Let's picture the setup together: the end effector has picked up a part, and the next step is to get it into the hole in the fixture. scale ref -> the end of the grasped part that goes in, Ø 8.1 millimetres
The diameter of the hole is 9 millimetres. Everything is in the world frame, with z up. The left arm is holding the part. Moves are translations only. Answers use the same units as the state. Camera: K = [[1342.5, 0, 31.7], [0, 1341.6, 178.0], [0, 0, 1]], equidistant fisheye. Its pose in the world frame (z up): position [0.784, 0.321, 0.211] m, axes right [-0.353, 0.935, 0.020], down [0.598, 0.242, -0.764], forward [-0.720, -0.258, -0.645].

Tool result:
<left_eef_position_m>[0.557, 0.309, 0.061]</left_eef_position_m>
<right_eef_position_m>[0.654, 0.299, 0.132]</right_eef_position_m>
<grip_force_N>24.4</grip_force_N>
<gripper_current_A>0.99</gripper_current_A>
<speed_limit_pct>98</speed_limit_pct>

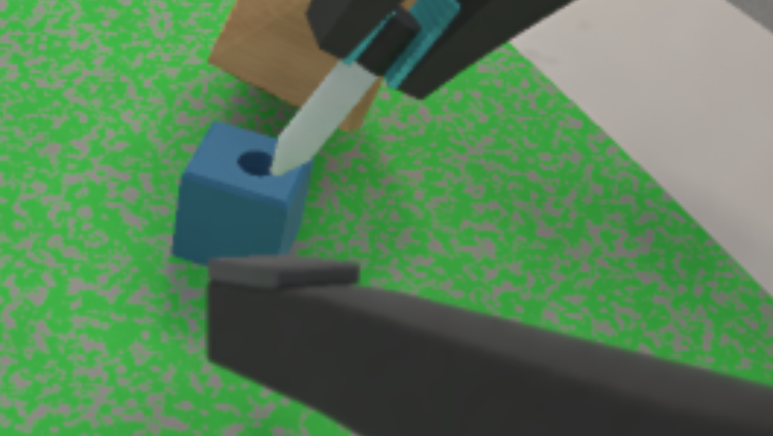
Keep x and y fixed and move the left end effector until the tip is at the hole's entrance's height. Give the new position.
[0.557, 0.309, 0.052]
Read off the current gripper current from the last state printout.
0.99 A
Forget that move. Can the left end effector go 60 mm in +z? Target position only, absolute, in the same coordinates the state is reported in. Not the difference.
[0.557, 0.309, 0.121]
